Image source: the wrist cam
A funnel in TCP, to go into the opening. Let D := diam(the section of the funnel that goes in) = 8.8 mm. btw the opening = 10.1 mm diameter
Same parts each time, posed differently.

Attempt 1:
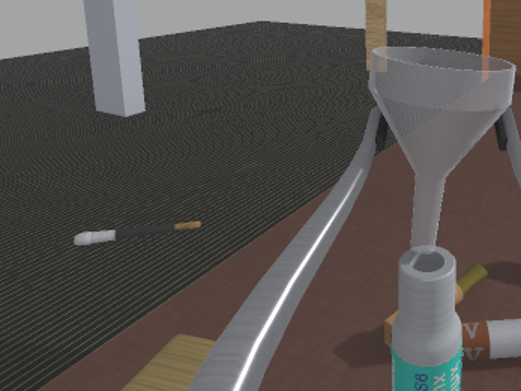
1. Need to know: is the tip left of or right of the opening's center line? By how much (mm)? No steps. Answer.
left, 1.5 mm
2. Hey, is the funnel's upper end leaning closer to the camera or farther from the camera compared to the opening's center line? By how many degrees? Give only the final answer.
farther, 4°
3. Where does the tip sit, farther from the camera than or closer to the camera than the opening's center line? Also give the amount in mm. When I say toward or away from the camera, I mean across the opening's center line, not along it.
farther, 3.0 mm
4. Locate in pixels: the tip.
(422, 247)
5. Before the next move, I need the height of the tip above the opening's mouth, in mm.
2.2 mm

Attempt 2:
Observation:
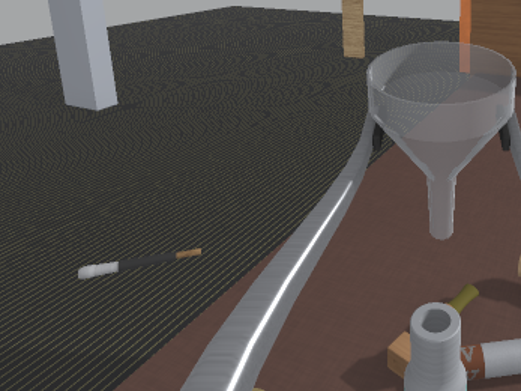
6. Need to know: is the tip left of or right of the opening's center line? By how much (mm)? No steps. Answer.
right, 1.8 mm
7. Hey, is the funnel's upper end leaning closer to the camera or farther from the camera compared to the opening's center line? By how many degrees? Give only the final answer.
closer, 10°
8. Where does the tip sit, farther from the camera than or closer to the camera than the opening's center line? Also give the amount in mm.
farther, 3.3 mm
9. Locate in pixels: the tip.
(441, 231)
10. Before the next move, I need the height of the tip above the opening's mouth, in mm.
30.1 mm

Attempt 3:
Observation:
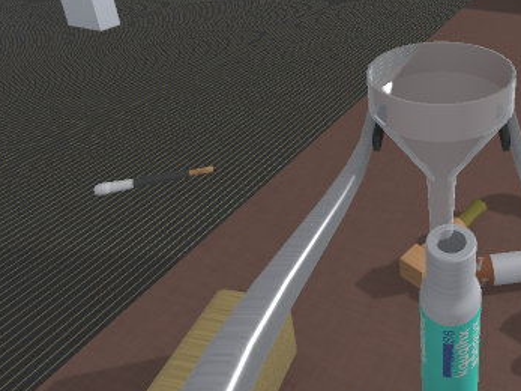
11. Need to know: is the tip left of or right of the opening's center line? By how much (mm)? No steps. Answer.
left, 3.1 mm
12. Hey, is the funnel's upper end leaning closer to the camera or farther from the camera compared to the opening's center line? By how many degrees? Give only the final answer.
0°
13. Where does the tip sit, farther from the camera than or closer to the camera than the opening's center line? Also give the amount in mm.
closer, 0.8 mm
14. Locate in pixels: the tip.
(441, 231)
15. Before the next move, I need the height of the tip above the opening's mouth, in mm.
4.8 mm

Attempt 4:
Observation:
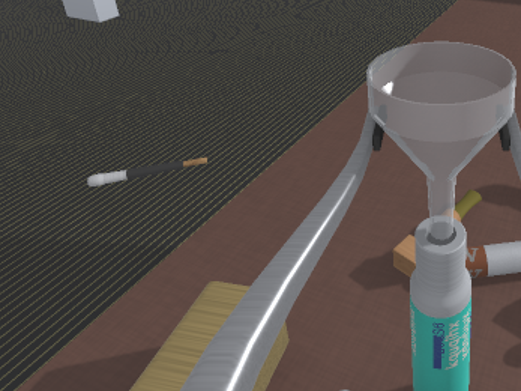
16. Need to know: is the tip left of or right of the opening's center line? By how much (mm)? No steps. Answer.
right, 0.3 mm
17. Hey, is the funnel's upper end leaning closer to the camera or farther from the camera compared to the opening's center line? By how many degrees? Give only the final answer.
farther, 1°
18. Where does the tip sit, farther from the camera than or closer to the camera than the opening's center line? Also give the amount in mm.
closer, 0.2 mm
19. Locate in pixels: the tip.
(441, 231)
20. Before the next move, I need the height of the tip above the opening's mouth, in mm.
1.0 mm

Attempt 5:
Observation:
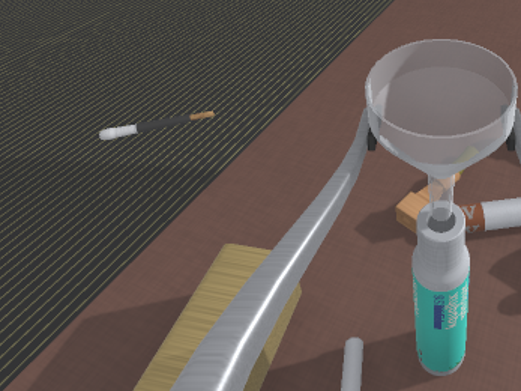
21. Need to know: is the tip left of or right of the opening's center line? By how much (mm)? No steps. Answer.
right, 0.1 mm
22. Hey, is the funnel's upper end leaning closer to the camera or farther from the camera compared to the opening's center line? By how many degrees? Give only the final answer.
closer, 3°
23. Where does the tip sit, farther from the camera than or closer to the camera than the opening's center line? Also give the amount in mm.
farther, 1.3 mm
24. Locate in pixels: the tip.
(441, 211)
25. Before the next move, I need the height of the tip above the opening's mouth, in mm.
2.3 mm

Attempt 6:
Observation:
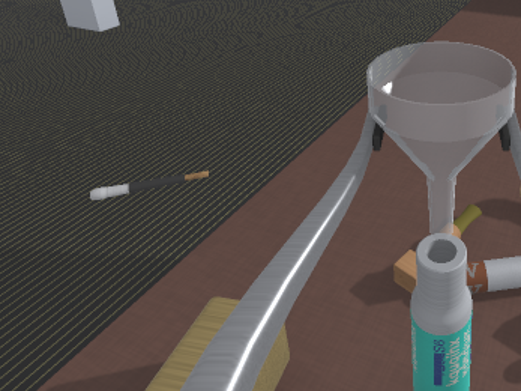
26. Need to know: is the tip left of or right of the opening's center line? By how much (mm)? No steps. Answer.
0.0 mm
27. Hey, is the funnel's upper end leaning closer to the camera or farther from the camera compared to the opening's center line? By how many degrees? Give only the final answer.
0°
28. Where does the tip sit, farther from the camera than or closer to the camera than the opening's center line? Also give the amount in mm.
0.0 mm
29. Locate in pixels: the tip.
(441, 231)
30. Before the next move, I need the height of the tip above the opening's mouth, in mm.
8.1 mm

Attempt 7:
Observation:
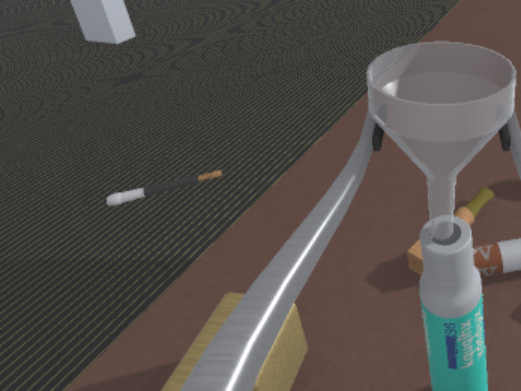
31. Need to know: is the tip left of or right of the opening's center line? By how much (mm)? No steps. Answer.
left, 1.3 mm
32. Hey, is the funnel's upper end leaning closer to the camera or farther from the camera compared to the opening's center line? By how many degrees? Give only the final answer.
farther, 1°
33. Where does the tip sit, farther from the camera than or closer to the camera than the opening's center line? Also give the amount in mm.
farther, 0.5 mm
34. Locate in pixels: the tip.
(441, 231)
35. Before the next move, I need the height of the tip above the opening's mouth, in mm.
0.4 mm

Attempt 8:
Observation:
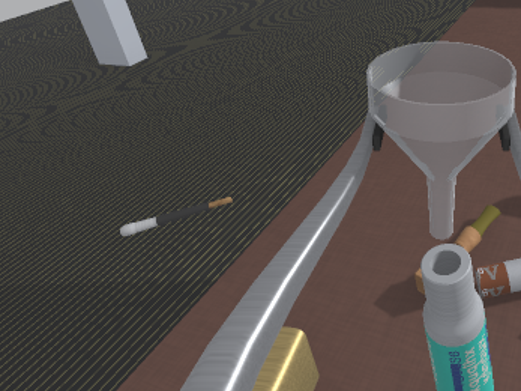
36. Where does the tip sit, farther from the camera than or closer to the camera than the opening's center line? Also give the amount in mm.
farther, 2.0 mm
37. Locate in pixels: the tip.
(441, 231)
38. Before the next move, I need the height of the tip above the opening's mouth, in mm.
11.1 mm
